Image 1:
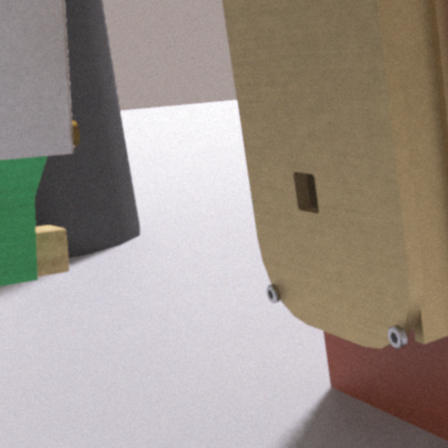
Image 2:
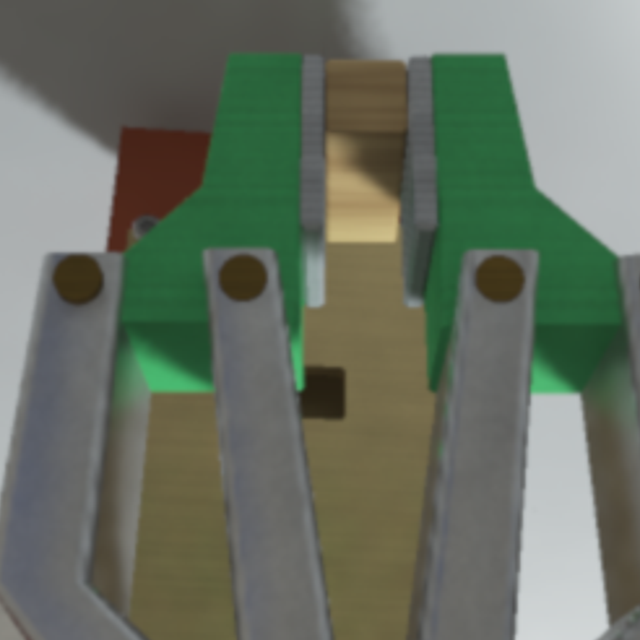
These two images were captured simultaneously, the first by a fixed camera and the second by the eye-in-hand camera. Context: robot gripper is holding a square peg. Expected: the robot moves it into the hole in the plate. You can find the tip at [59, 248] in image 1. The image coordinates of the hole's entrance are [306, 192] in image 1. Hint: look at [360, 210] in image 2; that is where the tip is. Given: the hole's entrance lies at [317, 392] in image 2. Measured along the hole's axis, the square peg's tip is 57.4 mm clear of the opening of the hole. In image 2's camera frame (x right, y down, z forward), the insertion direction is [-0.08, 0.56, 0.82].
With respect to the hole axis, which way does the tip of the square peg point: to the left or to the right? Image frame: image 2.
right
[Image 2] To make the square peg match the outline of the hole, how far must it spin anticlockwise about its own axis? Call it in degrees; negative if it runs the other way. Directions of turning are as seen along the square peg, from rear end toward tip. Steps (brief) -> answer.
Across its tip, its midline runs from [325, 210] to [395, 210]
Matched to the hole, that would run from [325, 209] to [395, 211]
So it's rolled about 1° anticlockwise
Final answer: -1
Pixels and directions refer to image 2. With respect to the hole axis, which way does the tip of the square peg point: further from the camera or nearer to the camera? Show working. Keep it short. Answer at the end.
Tip at [360, 210]
20 mm back along its center line: [364, 132]
If it were straight, that would be at [382, 115]
The difference has a component of 19.0 px nearer to the camera
At about 7.45 px/mm, that's 19.0 / 7.45 = 2.6 mm
Its rear end leans asin(2.6 / 20) = 7° that way, so its tip points further from the camera
Final answer: further
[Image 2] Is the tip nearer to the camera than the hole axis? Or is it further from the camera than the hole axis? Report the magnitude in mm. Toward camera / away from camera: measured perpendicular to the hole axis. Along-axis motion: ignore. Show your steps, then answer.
Image 2: tip at [360, 210], hole at [317, 392]
Image 1: tip at [59, 248], hole at [306, 192]
Let g be the gap along the axis, d the offset away from image 2's camera, and s the offset to the right in image 2
s ≈ 0.2 mm
In image 2 it looks 22.4 mm out along the axis: 0.41 g + 0.91 d = 22.4
In image 1 it looks 49.5 mm out along the axis: 0.86 g + 0.2 d + 0.46 s = 49.5
Solving: g = 57.8 mm, d = -1.4 mm
Final answer: 1.4 mm nearer
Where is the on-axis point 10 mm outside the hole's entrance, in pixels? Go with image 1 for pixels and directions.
[267, 202]
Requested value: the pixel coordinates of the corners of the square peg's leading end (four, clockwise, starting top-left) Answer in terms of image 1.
[48, 224], [66, 228], [69, 272], [52, 267]
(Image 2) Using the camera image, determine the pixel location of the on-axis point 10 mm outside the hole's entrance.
[323, 365]
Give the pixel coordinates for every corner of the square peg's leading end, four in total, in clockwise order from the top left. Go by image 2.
[325, 178], [394, 179], [396, 243], [325, 242]
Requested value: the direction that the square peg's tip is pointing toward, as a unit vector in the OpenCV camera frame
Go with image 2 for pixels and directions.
[0.02, 0.47, 0.88]
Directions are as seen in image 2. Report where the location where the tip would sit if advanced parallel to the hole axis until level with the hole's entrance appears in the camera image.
[317, 398]
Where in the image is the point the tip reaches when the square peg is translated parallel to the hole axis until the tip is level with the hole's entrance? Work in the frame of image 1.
[305, 187]
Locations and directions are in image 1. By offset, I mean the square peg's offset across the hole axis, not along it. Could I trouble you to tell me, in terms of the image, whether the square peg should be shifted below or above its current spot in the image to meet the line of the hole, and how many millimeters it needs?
Below, 1.1 mm
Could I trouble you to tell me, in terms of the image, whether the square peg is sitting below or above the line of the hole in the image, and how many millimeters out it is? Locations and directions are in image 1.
Above, 1.1 mm
